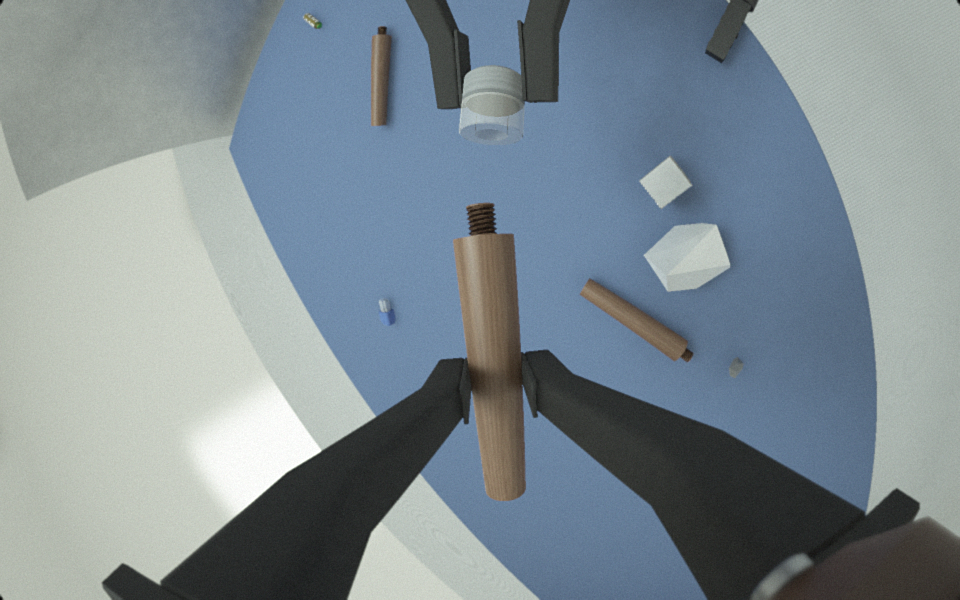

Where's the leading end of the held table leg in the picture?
[480, 205]
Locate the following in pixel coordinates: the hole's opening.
[491, 135]
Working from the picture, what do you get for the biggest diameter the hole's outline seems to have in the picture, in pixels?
33
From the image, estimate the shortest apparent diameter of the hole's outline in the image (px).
11
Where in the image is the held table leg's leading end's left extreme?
[465, 206]
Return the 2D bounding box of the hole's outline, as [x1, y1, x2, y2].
[474, 129, 507, 140]
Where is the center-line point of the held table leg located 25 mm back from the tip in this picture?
[487, 279]
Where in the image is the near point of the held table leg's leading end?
[480, 202]
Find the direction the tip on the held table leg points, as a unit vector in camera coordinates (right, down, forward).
[-0.09, -0.99, -0.11]
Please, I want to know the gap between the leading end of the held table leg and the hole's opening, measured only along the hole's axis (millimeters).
26.8
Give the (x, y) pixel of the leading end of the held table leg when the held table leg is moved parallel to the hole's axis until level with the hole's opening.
[485, 130]
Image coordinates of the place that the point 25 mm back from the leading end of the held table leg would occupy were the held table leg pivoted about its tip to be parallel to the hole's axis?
[474, 280]
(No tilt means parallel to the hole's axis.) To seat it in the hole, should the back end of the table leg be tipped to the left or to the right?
left
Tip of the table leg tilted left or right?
Left
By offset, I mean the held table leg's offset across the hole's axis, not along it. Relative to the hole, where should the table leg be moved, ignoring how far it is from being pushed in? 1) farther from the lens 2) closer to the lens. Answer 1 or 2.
1
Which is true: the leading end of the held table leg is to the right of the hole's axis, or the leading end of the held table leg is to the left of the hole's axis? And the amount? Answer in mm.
1.9 mm left
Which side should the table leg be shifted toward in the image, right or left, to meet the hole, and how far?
Right, 1.9 mm
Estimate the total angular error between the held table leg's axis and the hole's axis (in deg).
10
